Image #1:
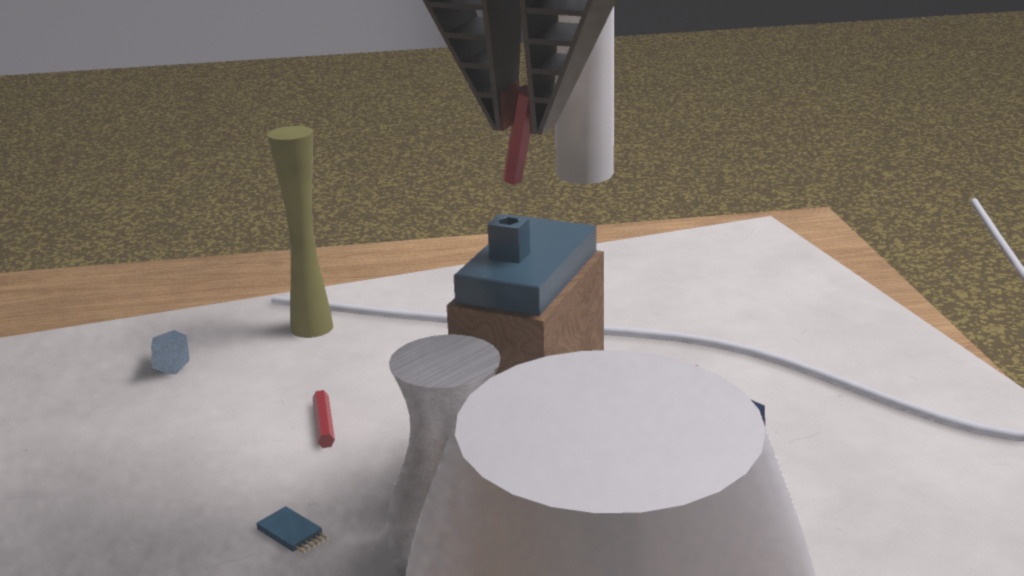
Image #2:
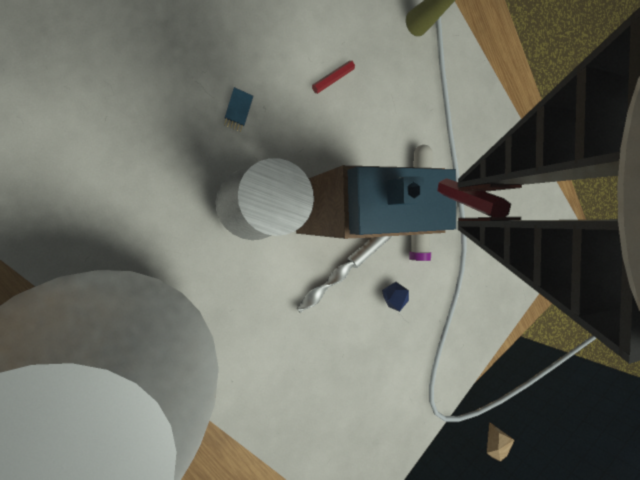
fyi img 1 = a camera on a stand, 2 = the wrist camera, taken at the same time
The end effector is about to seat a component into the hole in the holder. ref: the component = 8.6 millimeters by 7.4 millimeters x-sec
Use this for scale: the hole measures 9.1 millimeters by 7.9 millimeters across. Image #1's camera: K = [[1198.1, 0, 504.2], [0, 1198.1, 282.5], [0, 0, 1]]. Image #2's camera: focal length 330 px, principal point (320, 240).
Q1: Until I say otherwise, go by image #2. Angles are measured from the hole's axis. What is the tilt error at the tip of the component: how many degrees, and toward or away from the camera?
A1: 17° away from the camera
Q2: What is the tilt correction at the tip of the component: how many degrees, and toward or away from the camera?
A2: 17° toward the camera
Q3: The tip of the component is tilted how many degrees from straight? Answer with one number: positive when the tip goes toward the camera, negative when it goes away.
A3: -17°
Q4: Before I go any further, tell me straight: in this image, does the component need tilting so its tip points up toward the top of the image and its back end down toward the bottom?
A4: No
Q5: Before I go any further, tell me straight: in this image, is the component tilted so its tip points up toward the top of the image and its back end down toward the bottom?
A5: Yes
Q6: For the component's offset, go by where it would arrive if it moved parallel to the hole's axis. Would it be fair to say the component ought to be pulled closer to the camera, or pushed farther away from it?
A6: pulled
